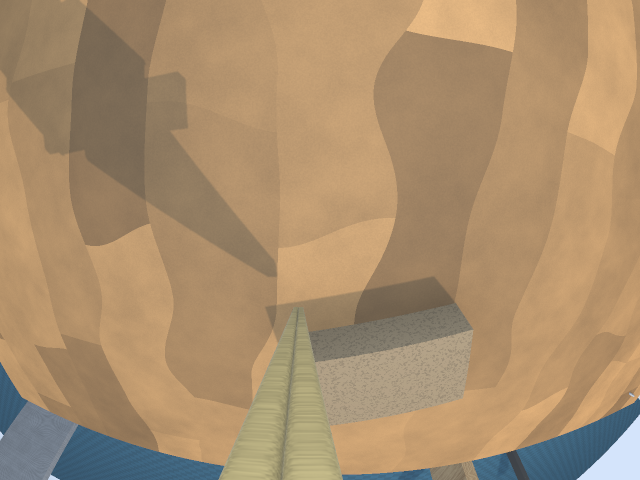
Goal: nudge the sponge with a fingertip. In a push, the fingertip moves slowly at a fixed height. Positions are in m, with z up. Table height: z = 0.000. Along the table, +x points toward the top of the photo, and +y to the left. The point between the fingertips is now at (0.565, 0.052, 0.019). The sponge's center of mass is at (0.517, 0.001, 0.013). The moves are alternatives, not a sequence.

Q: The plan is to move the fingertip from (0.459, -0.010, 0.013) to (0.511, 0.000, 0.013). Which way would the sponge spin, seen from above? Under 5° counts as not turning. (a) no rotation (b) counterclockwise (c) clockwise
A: a

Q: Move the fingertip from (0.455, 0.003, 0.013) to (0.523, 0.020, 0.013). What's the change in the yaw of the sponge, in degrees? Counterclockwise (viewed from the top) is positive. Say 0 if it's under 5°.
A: -36

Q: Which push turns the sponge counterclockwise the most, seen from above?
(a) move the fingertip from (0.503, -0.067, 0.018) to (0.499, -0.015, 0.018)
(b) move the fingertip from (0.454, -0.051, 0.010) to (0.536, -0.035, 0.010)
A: (b)

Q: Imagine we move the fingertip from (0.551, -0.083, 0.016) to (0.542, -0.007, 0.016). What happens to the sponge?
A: It slides, and turns counterclockwise by about 20° (seen from above).

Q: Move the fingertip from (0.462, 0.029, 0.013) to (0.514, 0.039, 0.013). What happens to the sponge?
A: It slides, and turns clockwise by about 30° (seen from above).

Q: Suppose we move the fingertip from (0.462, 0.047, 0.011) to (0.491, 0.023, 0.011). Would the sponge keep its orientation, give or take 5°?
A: No.
